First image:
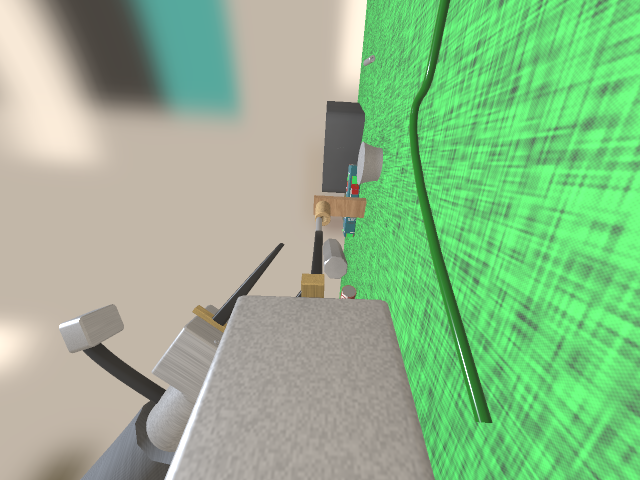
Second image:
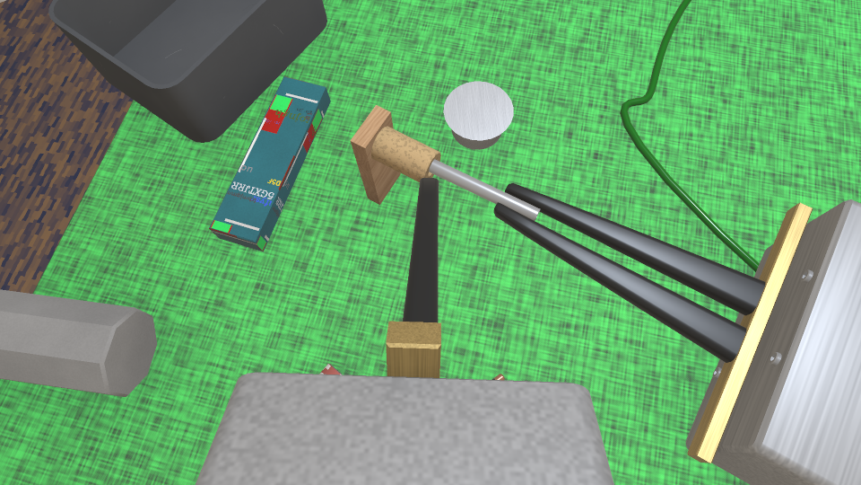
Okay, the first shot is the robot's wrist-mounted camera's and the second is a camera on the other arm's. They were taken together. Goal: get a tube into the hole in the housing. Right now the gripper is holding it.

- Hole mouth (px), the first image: [322, 219]
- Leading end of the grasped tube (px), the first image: [319, 219]
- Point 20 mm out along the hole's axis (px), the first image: [322, 229]
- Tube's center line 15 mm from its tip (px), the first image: [319, 226]
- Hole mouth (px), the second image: [432, 168]
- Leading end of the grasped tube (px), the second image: [432, 165]
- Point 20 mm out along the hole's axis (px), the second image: [471, 188]
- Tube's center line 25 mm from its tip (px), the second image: [482, 189]
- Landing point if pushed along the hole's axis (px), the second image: [431, 165]
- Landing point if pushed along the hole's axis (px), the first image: [319, 219]

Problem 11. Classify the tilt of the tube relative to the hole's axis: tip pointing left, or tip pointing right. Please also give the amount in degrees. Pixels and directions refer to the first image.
Left, 1.0°

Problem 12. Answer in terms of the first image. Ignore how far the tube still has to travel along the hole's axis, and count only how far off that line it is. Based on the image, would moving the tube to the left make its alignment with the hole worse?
Yes

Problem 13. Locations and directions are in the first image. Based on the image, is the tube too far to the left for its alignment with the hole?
Yes

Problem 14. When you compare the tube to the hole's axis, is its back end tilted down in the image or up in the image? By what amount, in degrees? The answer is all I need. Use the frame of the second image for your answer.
Up, 1.1°
